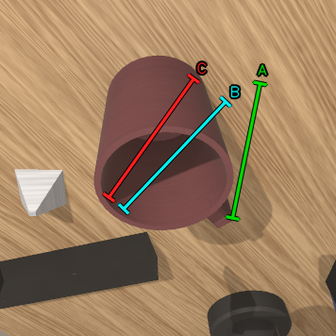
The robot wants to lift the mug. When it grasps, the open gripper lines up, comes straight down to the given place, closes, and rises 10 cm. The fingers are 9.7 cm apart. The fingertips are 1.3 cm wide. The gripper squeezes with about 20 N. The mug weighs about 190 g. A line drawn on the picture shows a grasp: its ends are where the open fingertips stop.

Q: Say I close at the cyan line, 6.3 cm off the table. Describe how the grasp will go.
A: It's held firmly, and lifts cleanly.
